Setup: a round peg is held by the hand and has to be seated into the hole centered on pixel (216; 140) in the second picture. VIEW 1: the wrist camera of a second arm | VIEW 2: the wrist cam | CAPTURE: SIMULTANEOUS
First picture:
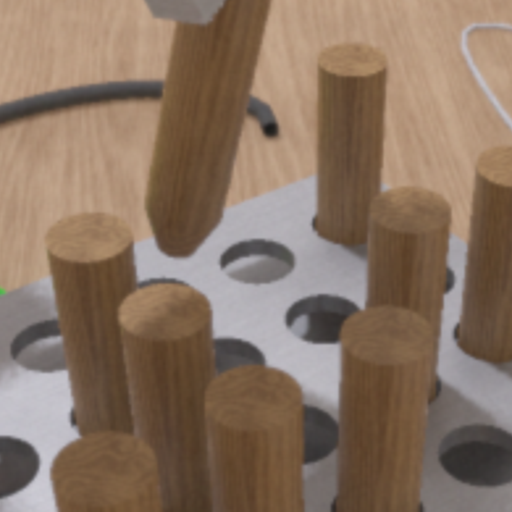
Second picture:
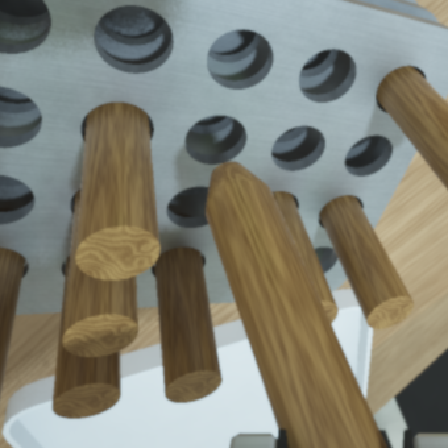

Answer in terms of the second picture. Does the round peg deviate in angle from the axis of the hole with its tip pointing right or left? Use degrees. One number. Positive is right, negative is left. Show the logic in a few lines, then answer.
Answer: Tip at (227, 172)
50 mm back along its center line: (306, 374)
If it were straight, that would be at (278, 361)
The difference has a component of 25.8 px right
At about 5.79 px/mm, that's 25.8 / 5.79 = 4.5 mm
Its back end leans asin(4.5 / 50) = 5° that way, so its tip points left
Answer: -5
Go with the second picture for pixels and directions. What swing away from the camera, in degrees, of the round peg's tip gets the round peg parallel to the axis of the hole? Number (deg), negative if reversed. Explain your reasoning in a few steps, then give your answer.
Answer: If it were straight, the round peg would be seen about 41° from end-on
It's seen about 54° from end-on
Its back end leans 54 - 41 = 13° farther from the camera, so its tip points closer to the camera
Answer: 13
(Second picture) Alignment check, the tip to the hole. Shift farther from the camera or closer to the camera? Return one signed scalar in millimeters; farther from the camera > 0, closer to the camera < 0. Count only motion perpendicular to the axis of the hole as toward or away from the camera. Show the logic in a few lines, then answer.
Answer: The second picture: tip at (227, 172), hole at (216, 140)
The first picture: tip at (176, 246), hole at (224, 364)
Let g be the gap along the axis, d the offset away from the second picture's camera, and s the offset to the right in the second picture
s ≈ 0.5 mm
In the second picture it looks 8.3 mm out along the axis: 0.61 g + 0.8 d = 8.3
In the first picture it looks 24.8 mm out along the axis: 0.76 g - 0.36 d + 0.54 s = 24.8
Solving: g = 27.3 mm, d = -10.5 mm
Answer: 10.5
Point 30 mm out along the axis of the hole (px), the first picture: (217, 251)
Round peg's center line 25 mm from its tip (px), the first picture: (196, 144)
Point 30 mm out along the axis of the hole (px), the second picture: (234, 209)
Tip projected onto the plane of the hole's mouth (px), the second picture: (210, 112)
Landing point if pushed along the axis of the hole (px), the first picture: (184, 348)
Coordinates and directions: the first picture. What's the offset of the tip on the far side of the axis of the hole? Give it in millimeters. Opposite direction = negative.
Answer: 6.4
